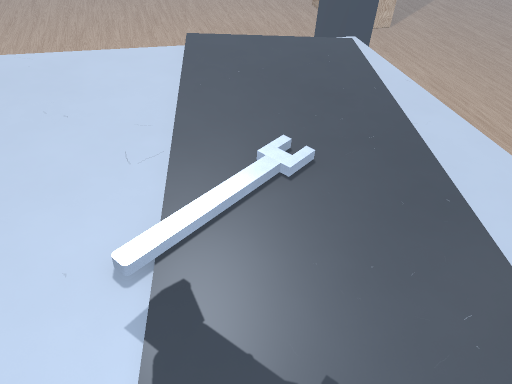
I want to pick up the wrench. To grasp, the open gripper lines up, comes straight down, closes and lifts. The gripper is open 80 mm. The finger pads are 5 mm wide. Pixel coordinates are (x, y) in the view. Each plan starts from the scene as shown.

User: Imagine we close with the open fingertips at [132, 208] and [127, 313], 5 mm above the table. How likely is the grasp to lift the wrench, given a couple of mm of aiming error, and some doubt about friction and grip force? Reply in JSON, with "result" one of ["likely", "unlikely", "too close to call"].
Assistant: {"result": "too close to call"}

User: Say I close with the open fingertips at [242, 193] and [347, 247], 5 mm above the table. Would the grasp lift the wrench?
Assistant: No.

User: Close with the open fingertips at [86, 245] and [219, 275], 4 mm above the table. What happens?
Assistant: It swings in the fingers, since they grip too far from its center of mass.

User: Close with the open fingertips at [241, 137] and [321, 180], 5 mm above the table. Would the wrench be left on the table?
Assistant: No

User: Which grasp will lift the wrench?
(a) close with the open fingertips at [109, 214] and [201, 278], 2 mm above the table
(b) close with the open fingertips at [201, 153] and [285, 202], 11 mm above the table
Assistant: (a)

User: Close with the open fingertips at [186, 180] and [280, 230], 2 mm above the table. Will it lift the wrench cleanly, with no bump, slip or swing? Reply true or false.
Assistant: true

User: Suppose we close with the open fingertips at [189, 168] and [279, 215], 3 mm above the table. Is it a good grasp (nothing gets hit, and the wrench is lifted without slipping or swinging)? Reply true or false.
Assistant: true

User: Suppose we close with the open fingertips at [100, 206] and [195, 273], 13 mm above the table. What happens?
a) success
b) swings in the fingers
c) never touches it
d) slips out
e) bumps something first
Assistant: c
